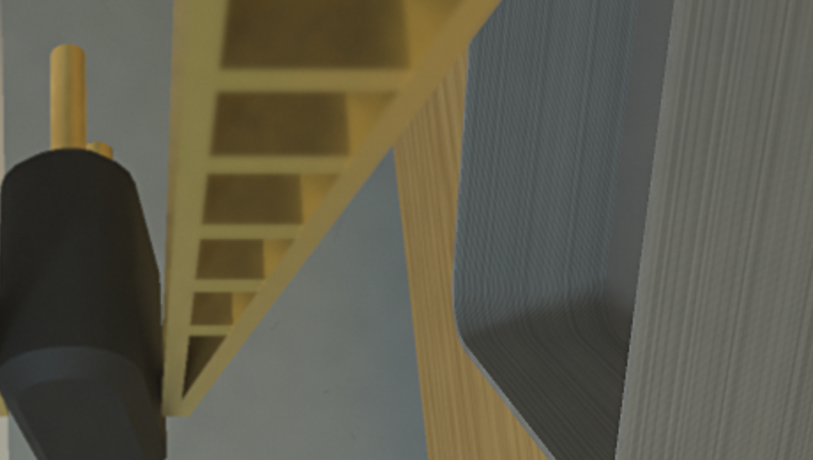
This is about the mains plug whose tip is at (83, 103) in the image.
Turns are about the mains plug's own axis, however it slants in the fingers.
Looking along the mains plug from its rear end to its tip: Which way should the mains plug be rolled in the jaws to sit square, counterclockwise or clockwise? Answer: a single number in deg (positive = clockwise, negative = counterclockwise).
9

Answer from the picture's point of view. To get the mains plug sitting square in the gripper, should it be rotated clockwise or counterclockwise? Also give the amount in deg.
9° clockwise

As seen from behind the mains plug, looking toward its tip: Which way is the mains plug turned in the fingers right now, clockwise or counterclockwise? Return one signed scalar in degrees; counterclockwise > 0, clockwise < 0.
9

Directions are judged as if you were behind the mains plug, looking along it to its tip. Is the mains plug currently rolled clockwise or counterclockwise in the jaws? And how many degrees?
9° counterclockwise
